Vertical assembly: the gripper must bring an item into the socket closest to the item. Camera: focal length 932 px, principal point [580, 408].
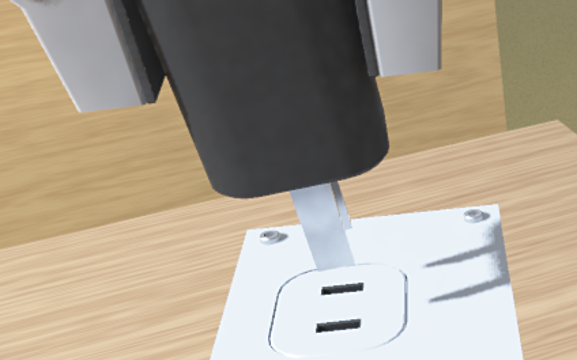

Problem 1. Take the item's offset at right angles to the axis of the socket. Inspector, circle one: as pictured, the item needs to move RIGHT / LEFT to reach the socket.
Left
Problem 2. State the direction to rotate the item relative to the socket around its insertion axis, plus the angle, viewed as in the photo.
clockwise, 4°
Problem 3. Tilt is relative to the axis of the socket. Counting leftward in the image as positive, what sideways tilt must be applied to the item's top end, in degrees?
-5°
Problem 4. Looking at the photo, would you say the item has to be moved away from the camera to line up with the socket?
Yes
